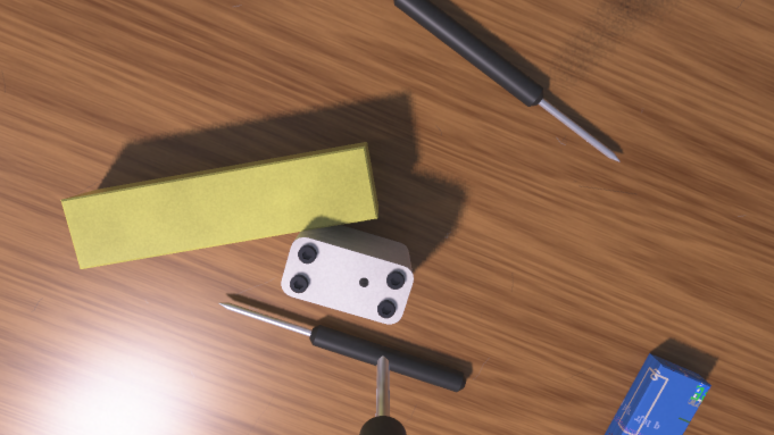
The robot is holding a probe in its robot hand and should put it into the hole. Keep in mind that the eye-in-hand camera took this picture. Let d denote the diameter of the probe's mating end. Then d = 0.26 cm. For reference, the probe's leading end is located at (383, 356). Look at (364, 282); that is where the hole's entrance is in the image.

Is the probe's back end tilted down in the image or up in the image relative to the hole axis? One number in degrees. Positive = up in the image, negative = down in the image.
0
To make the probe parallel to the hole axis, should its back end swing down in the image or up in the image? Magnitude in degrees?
0°
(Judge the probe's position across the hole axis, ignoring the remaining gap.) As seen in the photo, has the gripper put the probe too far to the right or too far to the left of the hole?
It has put it too far to the right.
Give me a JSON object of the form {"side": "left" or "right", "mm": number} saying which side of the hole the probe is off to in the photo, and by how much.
{"side": "right", "mm": 5.9}
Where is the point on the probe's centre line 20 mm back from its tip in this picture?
(383, 394)
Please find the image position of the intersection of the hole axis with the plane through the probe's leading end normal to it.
(356, 354)
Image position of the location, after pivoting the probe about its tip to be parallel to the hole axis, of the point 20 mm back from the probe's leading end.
(382, 394)
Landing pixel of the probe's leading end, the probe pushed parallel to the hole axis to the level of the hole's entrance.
(383, 283)
